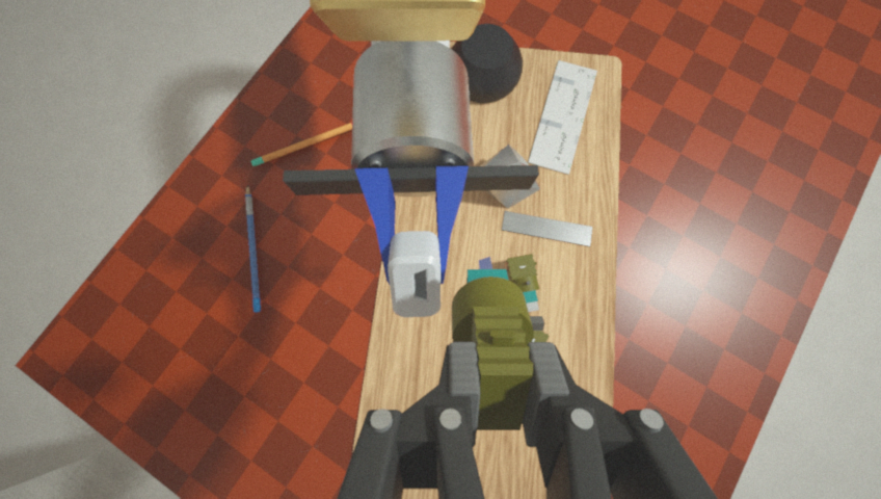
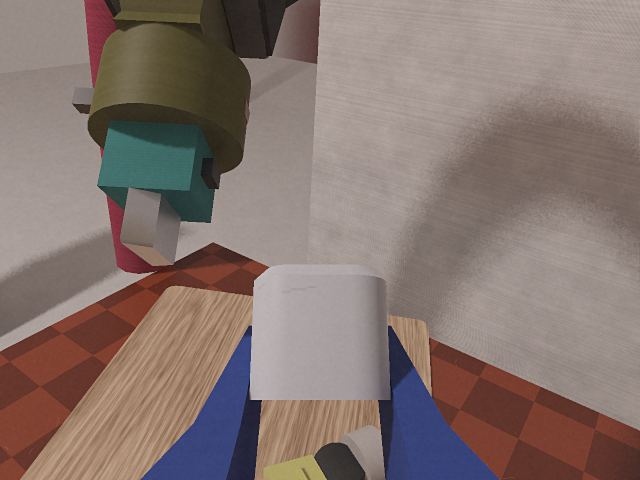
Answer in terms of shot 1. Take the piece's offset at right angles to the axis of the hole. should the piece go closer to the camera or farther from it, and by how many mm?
farther from the camera, 6 mm

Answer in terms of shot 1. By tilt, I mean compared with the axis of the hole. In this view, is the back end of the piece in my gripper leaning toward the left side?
Yes

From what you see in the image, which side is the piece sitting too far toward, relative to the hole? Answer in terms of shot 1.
The right
